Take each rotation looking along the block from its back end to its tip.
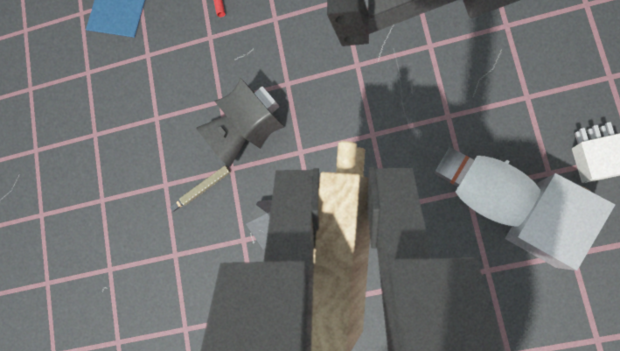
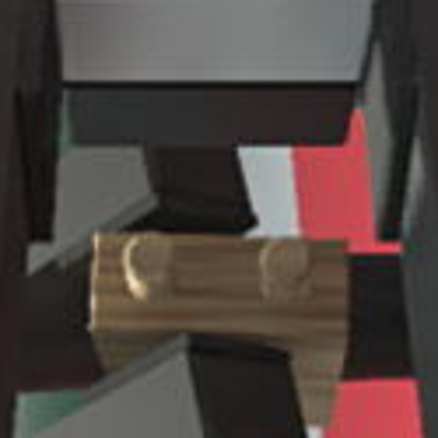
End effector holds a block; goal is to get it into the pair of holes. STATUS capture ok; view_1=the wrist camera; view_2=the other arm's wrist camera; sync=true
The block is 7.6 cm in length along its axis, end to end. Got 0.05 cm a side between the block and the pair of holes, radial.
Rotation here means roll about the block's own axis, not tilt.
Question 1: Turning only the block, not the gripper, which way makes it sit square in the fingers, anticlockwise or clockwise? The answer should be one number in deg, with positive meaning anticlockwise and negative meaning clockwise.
-14
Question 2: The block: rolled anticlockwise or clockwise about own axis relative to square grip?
anticlockwise
